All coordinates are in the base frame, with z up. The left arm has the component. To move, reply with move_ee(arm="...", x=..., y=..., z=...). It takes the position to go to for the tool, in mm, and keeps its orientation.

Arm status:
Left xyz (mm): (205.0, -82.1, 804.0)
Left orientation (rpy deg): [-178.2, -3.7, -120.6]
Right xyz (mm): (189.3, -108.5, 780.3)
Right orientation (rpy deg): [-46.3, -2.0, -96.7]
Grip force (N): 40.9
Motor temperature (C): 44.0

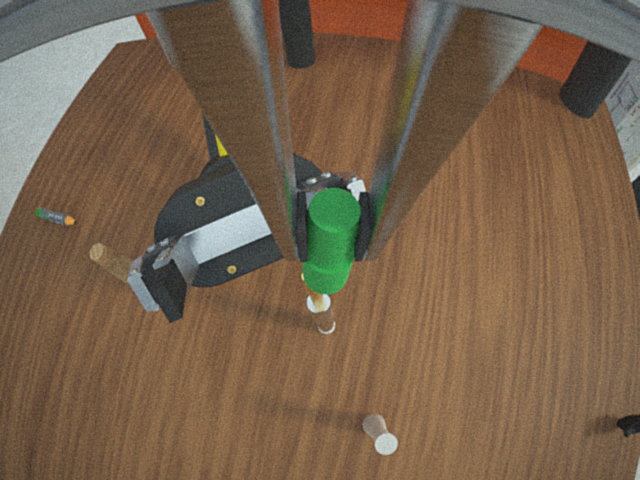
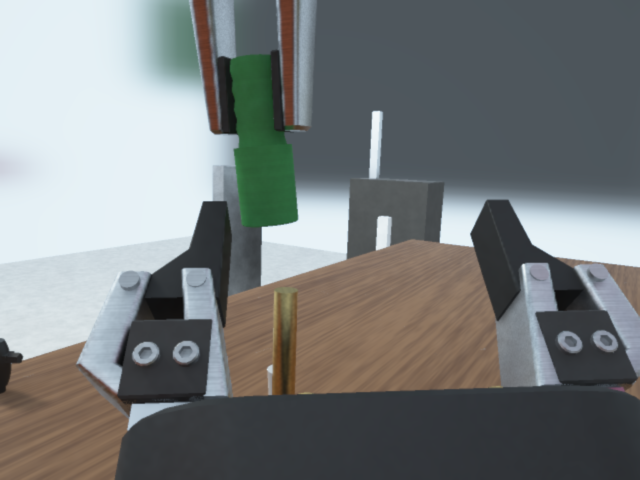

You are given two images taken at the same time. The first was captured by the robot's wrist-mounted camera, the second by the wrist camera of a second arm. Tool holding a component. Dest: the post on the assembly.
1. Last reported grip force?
40.9 N

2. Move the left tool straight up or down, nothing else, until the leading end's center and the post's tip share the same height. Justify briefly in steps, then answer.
Now at (205.0, -82.1, 804.0)
Move by (0.0, 0.0, -19.3)
x: 205.0 + 0.0 = 205.0
y: -82.1 + 0.0 = -82.1
z: 804.0 - 19.3 = 784.7
Answer: move_ee(arm="left", x=205.0, y=-82.1, z=784.7)
